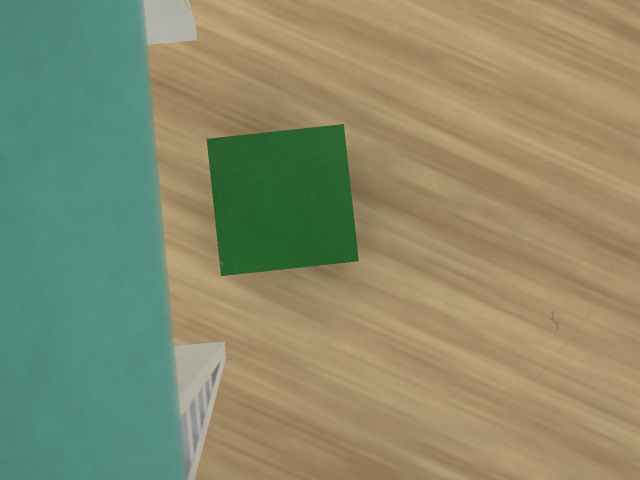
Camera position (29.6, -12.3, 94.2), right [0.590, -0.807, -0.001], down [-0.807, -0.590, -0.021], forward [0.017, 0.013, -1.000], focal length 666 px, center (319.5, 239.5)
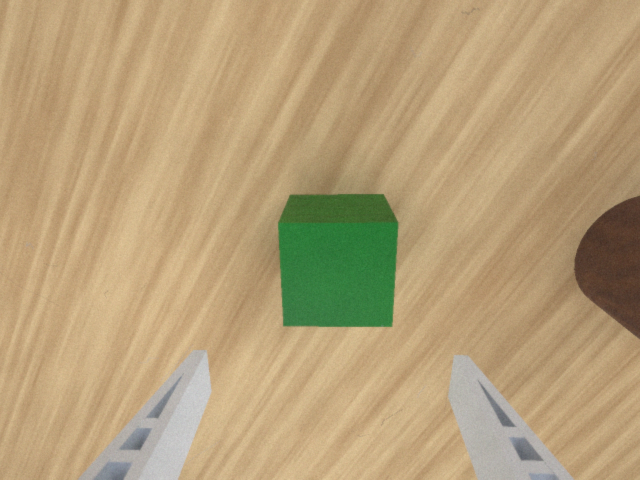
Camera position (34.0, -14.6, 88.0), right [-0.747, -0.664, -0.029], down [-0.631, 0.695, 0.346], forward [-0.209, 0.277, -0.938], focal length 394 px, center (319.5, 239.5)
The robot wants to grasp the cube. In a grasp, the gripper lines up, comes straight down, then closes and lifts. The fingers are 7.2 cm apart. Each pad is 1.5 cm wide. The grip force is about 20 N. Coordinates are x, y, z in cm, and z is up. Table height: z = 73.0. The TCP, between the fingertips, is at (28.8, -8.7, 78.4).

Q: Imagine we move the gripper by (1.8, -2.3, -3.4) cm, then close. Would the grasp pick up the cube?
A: Yes.
